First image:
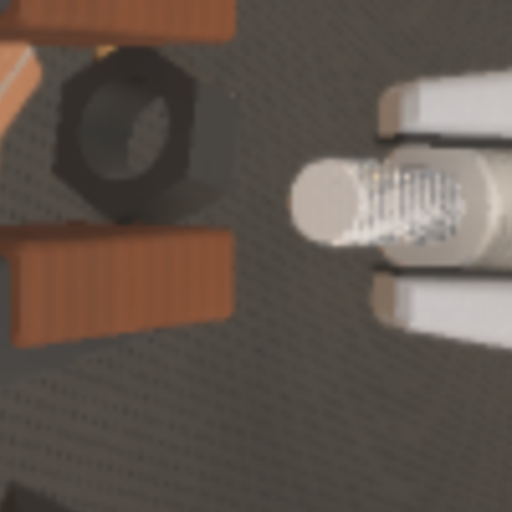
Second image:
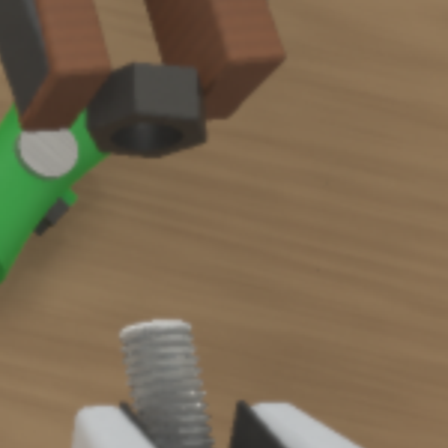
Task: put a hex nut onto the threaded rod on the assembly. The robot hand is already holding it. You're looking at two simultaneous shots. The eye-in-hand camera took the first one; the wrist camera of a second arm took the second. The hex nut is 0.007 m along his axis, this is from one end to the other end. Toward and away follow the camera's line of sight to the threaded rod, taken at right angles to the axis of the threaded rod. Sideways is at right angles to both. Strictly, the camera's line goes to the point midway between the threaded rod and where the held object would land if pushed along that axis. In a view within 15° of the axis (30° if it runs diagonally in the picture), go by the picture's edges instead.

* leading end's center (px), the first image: (170, 144)
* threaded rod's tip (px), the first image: (324, 201)
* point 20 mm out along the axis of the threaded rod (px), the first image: (201, 195)
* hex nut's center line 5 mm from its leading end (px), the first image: (135, 132)
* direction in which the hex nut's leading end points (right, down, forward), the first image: [0.57, 0.16, 0.81]
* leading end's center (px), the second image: (146, 137)
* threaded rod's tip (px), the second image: (154, 329)
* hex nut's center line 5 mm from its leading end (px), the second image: (145, 100)
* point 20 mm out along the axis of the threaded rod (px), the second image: (121, 169)
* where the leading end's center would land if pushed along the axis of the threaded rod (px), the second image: (187, 329)
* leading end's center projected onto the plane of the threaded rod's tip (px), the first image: (323, 158)

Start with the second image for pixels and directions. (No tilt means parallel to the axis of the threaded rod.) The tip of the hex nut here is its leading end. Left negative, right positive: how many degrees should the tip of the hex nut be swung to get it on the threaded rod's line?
8°

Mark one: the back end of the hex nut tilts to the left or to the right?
right

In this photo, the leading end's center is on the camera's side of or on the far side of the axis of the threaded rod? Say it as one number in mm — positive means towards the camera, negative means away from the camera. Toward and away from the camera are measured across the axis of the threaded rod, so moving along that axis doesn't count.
-2
